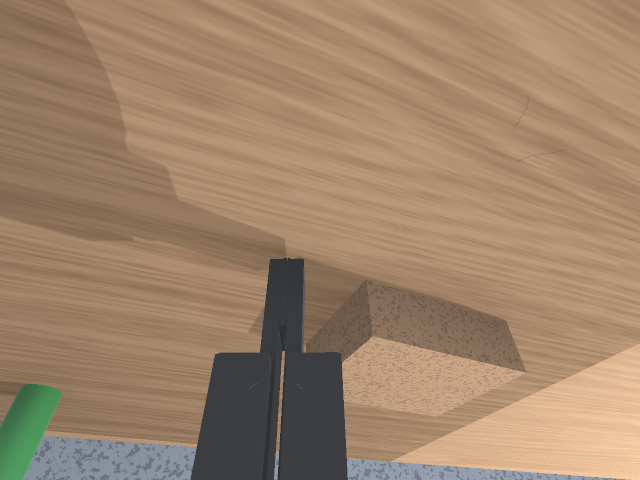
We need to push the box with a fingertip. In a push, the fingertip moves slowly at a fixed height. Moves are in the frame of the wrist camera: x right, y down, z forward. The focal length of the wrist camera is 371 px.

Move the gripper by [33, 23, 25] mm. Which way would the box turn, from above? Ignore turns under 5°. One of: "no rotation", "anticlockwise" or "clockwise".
no rotation
